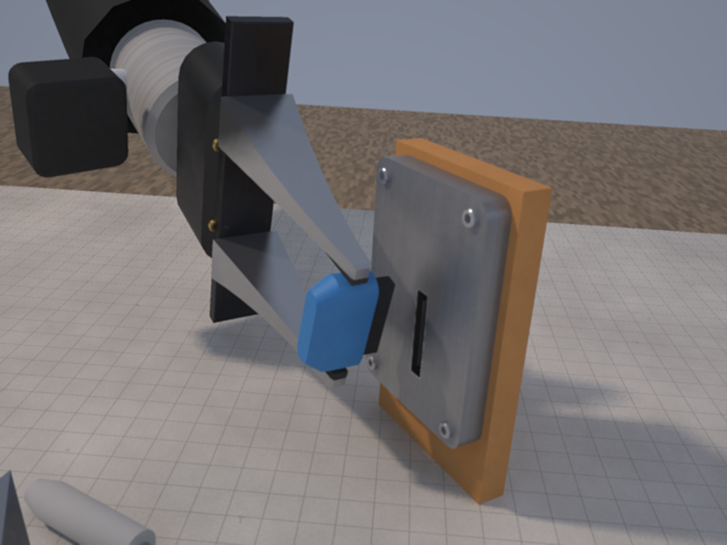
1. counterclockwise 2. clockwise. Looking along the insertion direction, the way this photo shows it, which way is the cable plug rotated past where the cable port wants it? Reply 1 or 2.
2

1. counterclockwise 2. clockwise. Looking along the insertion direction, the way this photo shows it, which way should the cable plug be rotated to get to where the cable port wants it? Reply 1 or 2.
1

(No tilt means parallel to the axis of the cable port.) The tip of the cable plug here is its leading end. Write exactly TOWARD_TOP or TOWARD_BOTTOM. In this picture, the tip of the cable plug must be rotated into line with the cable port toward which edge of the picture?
TOWARD_TOP

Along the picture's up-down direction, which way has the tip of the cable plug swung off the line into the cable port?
Downward

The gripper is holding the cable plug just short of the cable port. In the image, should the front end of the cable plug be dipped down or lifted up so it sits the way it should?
up

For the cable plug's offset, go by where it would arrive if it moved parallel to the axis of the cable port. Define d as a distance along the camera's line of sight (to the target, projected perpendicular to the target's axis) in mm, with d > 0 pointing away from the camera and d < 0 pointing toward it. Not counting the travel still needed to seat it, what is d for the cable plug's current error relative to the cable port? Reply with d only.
7

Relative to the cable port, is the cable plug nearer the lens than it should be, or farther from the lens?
Farther

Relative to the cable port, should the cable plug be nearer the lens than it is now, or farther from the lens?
Nearer

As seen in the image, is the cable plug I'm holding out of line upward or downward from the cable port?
upward

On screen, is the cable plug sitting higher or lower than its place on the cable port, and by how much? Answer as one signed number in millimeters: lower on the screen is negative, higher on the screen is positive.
+8 mm

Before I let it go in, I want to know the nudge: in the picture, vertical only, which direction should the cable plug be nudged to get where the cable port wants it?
Down
